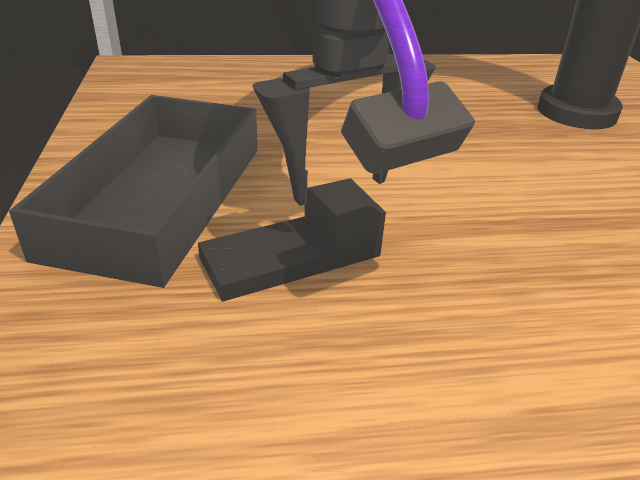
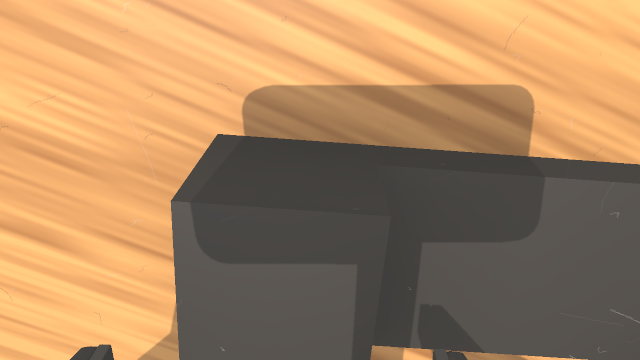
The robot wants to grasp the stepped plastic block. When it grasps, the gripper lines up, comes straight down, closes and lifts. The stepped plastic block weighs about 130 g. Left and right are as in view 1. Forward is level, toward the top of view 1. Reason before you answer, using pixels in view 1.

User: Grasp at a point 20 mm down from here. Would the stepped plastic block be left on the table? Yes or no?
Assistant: Open fingertips: (303, 224) and (373, 203)
Their height above the table: 24 mm
Way in: clear.
The fingers overlap it by 16 mm from their tips.
Width at the pads: 40 mm
Once gripped, the pads press on it head-on.
Weight: about 130 g
Center of mass: (310, 236), 28 mm horizontally from the middle of where it's gripped
The pads can hold that.
Answer: No
